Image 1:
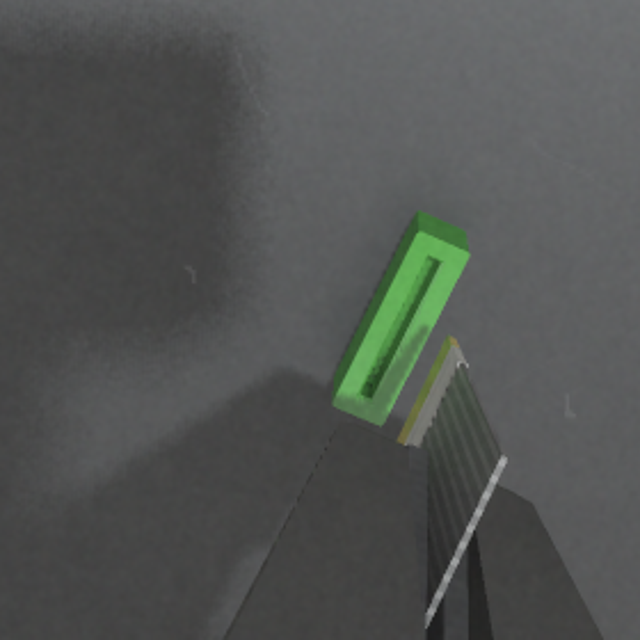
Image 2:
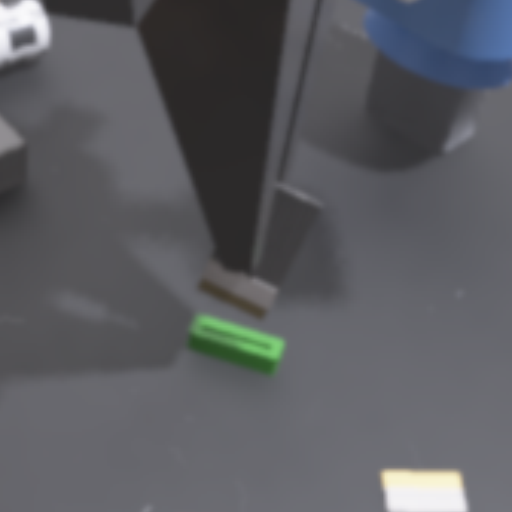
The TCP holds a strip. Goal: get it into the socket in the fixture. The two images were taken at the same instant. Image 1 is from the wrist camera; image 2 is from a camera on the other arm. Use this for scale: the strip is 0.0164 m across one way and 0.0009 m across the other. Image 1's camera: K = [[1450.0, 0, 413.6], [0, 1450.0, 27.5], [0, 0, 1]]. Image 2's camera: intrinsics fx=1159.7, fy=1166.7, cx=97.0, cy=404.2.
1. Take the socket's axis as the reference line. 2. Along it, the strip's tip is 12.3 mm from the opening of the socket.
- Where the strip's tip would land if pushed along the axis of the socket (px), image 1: (412, 357)
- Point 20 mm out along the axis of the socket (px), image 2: (246, 274)

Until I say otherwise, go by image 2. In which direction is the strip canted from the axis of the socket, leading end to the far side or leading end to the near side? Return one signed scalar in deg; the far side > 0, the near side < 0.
1

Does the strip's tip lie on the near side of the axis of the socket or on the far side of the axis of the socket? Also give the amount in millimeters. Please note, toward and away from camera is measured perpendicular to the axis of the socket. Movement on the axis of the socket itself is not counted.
2.0 mm to the near side

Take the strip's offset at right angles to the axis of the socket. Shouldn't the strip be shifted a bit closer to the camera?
No
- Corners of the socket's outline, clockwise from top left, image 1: (429, 258), (441, 263), (371, 400), (359, 395)

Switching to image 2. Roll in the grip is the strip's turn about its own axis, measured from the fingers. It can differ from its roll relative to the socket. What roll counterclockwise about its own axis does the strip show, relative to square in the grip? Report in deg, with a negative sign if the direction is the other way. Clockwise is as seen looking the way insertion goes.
0
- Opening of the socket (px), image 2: (236, 336)
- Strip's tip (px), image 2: (230, 303)
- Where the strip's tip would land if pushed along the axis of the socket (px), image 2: (224, 340)
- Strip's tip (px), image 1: (414, 413)
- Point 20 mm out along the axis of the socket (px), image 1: (401, 424)
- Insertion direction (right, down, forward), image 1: [-0.02, -0.22, 0.97]

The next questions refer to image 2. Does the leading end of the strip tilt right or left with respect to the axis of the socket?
Left
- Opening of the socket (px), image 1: (400, 330)

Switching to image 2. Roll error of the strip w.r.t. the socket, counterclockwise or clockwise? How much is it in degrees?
1° clockwise
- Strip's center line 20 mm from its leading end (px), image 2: (259, 242)
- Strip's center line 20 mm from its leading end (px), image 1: (434, 484)
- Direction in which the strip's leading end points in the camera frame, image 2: [-0.22, 0.57, 0.79]
